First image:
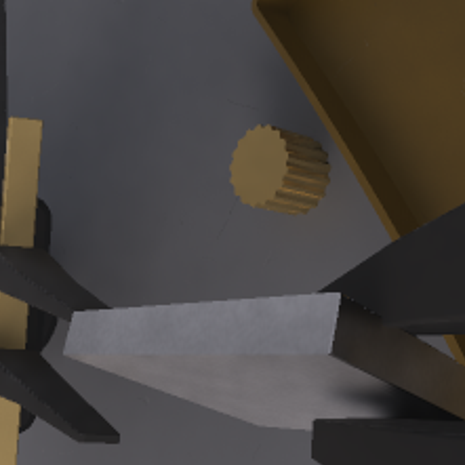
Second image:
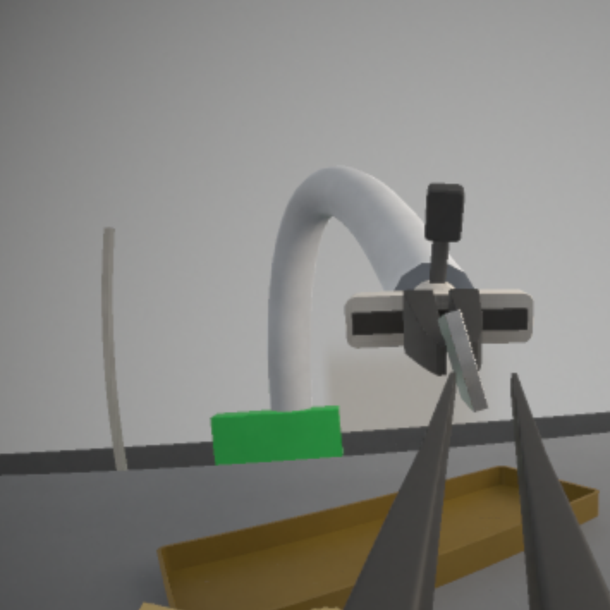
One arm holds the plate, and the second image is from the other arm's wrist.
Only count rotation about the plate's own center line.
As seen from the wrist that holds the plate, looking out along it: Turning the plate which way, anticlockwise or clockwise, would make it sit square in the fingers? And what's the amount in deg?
15.0 degrees anticlockwise
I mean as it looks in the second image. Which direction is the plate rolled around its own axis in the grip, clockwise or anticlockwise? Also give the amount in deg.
15.0 degrees anticlockwise
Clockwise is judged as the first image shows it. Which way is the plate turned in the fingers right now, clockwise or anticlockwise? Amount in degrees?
15.0 degrees clockwise
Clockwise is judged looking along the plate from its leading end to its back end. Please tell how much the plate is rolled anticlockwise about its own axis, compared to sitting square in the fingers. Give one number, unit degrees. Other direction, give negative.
15.0
